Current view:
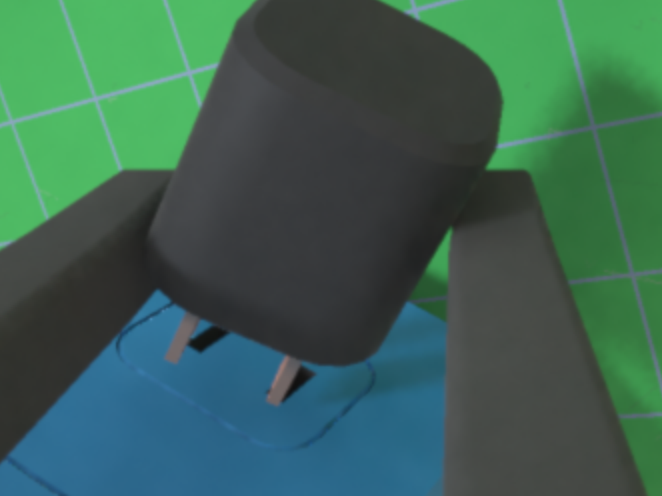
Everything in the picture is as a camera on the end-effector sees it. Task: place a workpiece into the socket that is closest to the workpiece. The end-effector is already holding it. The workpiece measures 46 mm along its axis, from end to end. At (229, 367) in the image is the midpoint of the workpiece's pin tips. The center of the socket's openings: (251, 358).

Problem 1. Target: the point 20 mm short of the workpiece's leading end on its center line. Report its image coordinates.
(290, 245)

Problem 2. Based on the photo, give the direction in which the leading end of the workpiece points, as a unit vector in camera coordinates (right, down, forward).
[-0.47, 0.78, 0.41]

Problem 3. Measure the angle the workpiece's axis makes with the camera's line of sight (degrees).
46.0

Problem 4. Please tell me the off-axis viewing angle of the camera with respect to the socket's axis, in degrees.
51.0

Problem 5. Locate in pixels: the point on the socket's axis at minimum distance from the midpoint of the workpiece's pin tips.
(255, 343)

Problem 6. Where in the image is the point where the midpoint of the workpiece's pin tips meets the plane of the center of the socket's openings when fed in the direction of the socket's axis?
(225, 383)

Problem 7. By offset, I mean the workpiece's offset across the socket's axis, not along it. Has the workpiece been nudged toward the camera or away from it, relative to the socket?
Toward it

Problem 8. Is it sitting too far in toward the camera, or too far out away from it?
Too far in toward the camera

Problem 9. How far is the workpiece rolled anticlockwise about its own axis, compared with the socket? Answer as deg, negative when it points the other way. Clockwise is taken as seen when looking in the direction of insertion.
22.0

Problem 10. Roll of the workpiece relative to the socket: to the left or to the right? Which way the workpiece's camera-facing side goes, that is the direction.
right

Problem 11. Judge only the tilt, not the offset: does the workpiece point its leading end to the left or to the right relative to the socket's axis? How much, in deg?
9.3° left

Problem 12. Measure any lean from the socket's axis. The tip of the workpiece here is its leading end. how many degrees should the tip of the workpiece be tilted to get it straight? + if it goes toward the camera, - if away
+5.0°

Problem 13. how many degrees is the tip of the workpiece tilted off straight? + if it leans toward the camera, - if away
-5.0°

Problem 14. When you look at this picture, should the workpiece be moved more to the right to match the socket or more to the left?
right

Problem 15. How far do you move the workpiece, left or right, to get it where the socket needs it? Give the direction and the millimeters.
2.3 mm right
